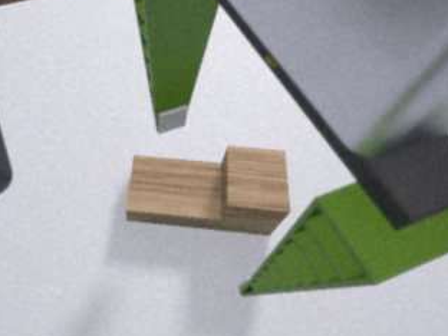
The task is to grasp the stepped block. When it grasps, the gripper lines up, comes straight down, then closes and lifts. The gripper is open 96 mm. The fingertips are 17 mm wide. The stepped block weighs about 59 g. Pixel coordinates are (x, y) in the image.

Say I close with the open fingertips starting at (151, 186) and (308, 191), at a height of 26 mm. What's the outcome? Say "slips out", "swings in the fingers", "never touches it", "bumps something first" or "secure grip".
secure grip
